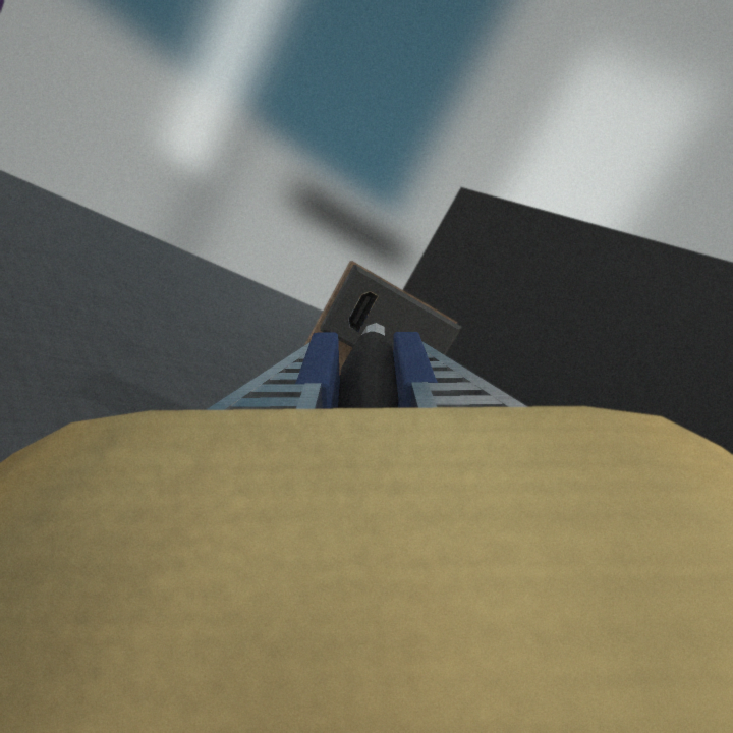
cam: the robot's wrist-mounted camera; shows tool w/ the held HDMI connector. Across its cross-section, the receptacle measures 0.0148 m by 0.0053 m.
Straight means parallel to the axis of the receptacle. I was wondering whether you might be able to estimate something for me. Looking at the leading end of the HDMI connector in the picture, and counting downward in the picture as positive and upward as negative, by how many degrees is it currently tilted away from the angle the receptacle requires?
-20°

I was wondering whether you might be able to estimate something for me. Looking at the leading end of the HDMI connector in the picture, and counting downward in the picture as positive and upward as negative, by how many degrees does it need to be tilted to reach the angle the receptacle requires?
+20°

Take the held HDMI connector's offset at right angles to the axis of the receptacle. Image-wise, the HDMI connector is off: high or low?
Low

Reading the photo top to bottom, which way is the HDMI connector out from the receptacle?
Toward the bottom

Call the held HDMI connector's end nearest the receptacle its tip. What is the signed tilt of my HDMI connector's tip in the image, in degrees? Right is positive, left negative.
6°

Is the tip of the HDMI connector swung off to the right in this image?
Yes.

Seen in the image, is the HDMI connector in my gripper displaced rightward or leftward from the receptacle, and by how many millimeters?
Leftward, 2.2 mm

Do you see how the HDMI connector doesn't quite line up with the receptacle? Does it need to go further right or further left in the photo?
It needs to go further right.

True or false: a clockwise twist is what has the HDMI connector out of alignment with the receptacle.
False
